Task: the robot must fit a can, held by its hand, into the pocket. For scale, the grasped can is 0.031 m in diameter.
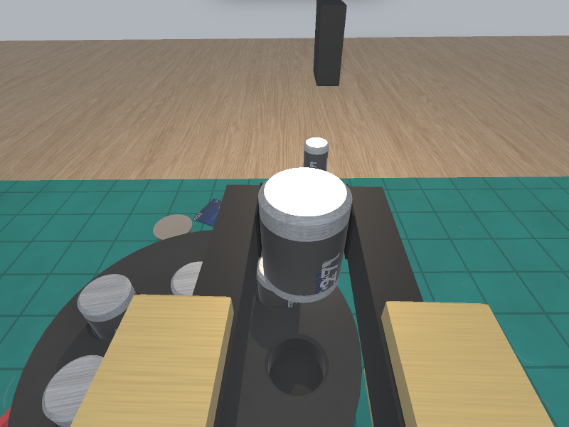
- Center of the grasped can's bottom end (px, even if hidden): (301, 273)
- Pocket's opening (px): (296, 363)
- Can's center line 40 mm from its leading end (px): (304, 196)
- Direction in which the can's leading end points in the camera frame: [0.01, 0.76, 0.64]
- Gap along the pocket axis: 0.0840 m
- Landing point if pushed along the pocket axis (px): (297, 365)
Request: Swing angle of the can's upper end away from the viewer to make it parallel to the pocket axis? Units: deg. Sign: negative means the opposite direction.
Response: 0
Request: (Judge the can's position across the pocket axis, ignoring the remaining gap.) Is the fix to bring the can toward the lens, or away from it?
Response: Away from the lens, 1.2 mm.
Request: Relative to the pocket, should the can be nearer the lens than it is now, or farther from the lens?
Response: Farther
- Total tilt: 0°
